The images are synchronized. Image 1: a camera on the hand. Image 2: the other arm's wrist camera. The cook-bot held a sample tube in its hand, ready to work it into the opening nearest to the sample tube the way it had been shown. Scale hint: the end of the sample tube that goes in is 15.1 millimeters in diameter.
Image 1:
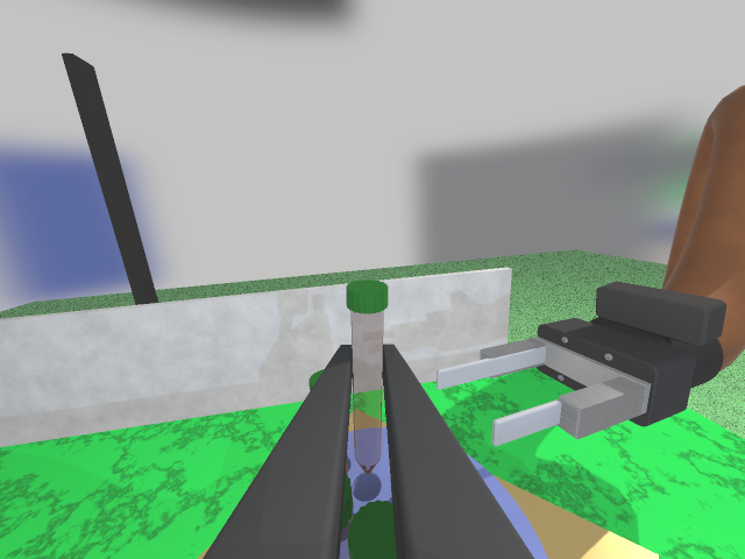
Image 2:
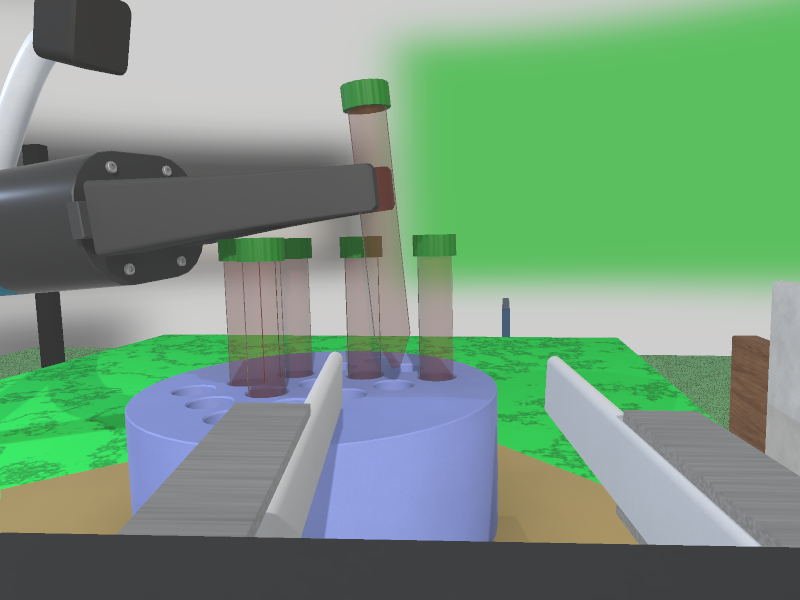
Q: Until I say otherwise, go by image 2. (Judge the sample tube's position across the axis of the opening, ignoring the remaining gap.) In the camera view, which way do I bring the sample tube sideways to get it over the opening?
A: To the left

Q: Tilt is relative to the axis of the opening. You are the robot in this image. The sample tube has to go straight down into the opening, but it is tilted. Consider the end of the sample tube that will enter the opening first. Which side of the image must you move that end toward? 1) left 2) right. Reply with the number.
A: 1

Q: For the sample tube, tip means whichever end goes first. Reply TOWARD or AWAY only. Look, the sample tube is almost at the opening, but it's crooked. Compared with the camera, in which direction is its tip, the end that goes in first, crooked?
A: AWAY

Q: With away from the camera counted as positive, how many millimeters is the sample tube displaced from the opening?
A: -2 mm
